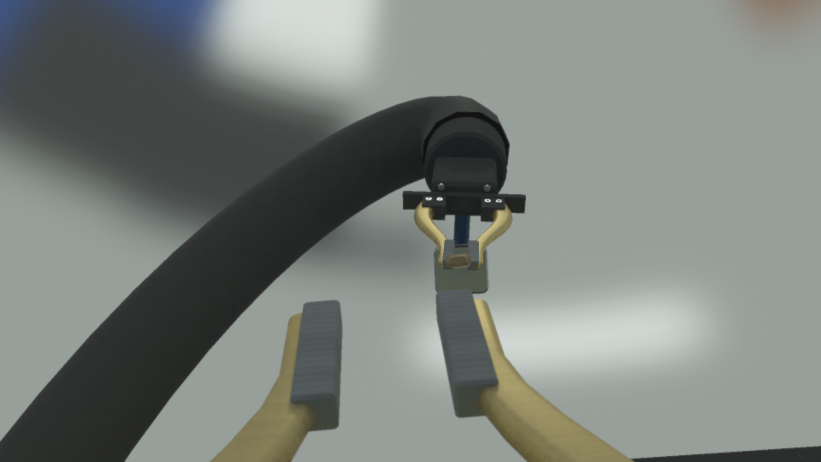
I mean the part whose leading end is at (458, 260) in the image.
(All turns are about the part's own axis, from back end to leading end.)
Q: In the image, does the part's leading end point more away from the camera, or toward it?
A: Toward
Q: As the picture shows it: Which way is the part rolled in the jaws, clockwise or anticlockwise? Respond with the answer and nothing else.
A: Anticlockwise
